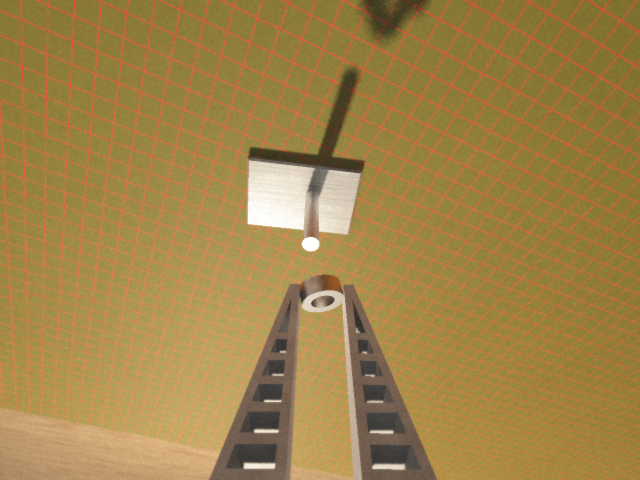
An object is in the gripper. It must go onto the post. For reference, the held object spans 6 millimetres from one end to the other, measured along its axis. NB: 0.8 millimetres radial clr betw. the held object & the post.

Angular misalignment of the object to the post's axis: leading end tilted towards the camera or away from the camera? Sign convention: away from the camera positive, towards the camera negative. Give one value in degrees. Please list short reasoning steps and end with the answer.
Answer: If it were straight, the object would be seen about 43° from end-on
It's seen about 60° from end-on
Its tail end leans 60 - 43 = 17° away from the camera, so its leading end points towards the camera
Answer: -17
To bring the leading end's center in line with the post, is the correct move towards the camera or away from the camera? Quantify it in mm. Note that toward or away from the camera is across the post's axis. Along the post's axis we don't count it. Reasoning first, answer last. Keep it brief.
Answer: Leading end at x=319, y=285, post at x=310, y=244
Gap along the axis ≈ 18.5 mm
Pushed straight on, it lands at x=319, y=251
Its miss has a component of 6.7 px away from the camera
Scale that way ≈ 2.18 px/mm
Offset = 6.7 / 2.18 = 3.1 mm
Answer: 3.1 mm towards
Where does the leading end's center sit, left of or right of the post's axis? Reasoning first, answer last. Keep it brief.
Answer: Leading end at x=319, y=285, post at x=310, y=244
Gap along the axis ≈ 18.5 mm
Pushed straight on, it lands at x=319, y=251
Its miss has a component of 8.8 px right
Scale that way ≈ 2.72 px/mm
Offset = 8.8 / 2.72 = 3.2 mm
Answer: right
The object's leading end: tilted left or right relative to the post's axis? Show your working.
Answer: Leading end at x=319, y=285
10 mm back along its center line: x=325, y=313
If it were straight, that would be at x=319, y=308
The difference has a component of 5.8 px right
At about 3.26 px/mm, that's 5.8 / 3.26 = 1.8 mm
Its tail end leans asin(1.8 / 10) = 10° that way, so its leading end points left
Answer: left
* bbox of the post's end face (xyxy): [302, 237, 319, 250]
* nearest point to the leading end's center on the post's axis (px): x=309, y=278
